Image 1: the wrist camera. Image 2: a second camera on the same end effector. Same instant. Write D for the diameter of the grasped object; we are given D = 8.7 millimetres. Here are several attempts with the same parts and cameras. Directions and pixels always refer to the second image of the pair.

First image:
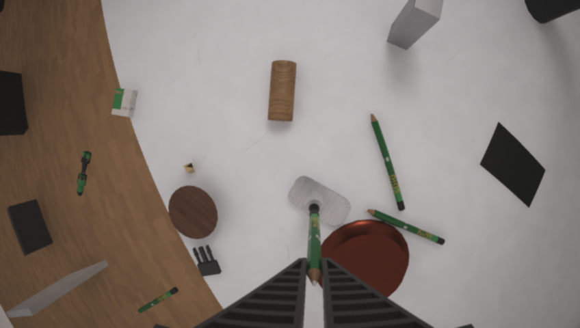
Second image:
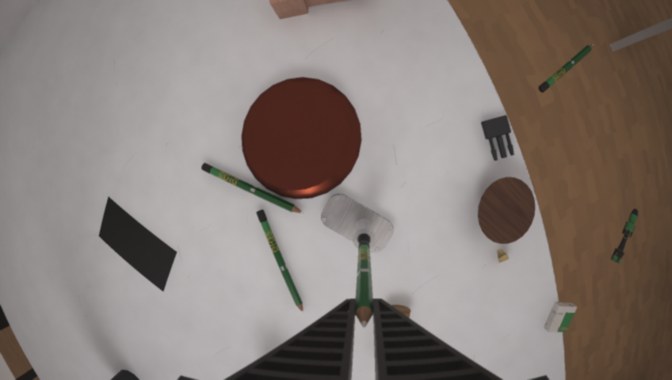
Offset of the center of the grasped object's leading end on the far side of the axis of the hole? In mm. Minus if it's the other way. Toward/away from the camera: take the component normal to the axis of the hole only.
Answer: 0
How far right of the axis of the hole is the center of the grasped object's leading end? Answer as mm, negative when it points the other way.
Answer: 0
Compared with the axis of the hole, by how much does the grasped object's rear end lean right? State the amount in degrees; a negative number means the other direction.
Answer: 0.0
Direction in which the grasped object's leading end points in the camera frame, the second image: [0.09, -0.10, 0.99]
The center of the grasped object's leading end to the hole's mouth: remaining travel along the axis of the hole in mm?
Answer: Hard to tell from this far: roughly 6 to 33 mm. A closer look would help.

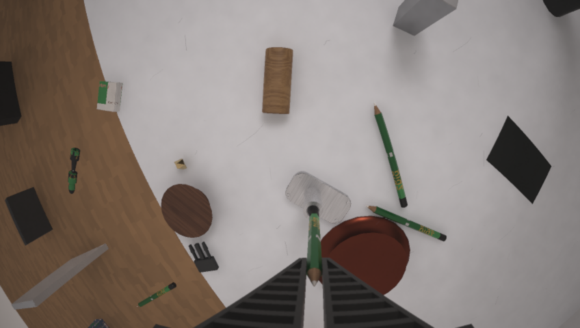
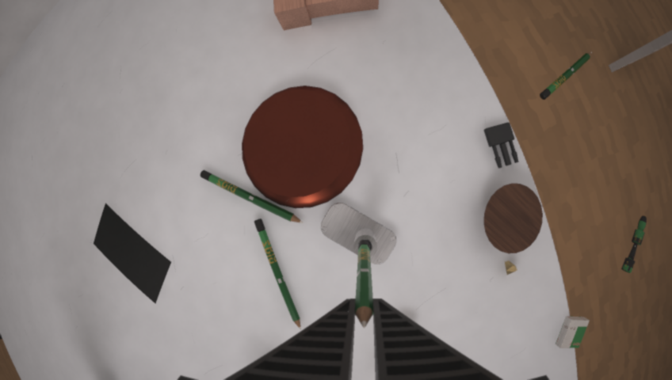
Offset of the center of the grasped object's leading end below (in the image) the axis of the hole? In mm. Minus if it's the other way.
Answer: -2
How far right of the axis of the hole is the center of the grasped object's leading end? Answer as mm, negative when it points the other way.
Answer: -1
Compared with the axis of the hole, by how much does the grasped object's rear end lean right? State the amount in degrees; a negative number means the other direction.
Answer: 0.5
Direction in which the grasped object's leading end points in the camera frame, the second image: [0.09, -0.10, 0.99]
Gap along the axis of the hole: 2 mm

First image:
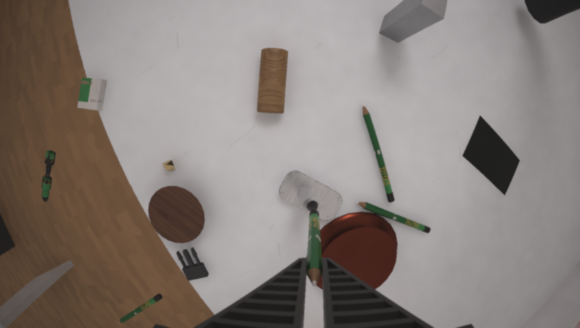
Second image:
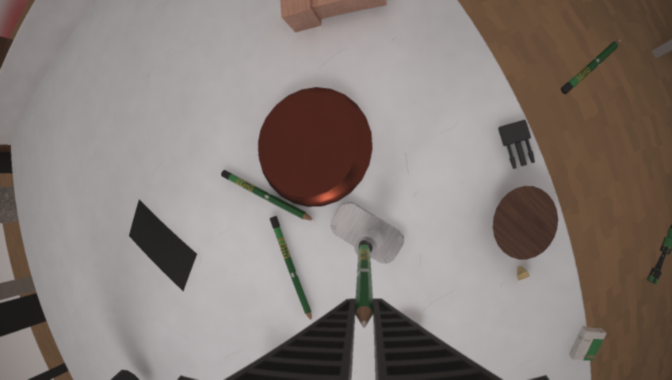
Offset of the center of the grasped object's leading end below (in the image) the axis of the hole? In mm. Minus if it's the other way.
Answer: -4
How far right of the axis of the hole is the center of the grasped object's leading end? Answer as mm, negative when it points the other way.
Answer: 0
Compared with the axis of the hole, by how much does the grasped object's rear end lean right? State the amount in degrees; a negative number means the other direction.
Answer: 9.8
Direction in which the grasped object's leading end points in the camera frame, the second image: [0.09, -0.10, 0.99]
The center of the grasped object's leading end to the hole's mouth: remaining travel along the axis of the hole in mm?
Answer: Hard to tell from this far: roughly 0 to 25 mm. A closer look would help.

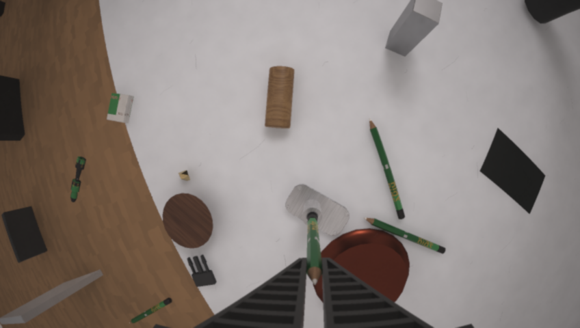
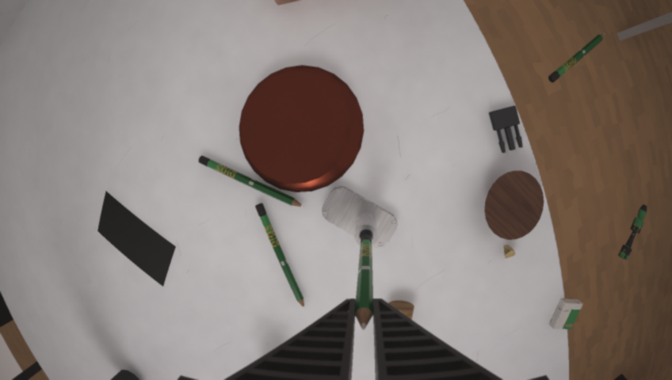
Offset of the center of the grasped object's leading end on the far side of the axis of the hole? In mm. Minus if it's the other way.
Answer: 1
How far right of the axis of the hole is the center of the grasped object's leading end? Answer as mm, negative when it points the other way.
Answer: 0
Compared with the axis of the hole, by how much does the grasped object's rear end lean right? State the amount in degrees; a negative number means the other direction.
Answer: -0.1
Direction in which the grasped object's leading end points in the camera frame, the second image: [0.10, -0.15, 0.98]
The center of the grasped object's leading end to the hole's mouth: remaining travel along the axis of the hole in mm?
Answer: Hard to tell from this far: roughly 0 to 23 mm. A closer look would help.
